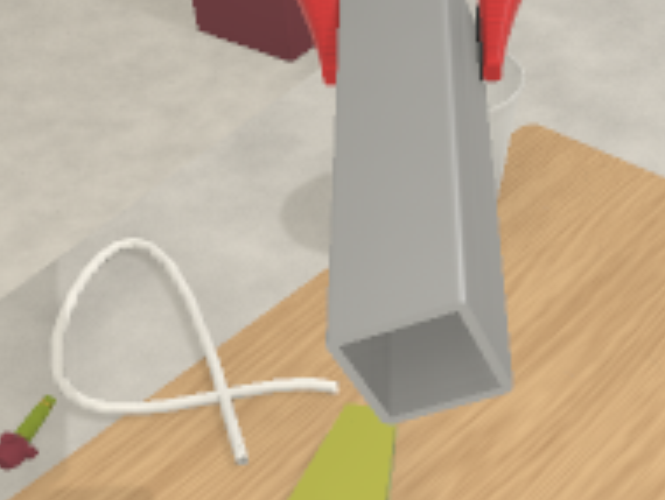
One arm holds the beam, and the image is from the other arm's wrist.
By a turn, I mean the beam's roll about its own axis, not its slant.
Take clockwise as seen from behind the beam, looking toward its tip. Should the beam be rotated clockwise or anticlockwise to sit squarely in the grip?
Anticlockwise

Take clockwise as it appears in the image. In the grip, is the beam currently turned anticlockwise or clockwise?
Anticlockwise
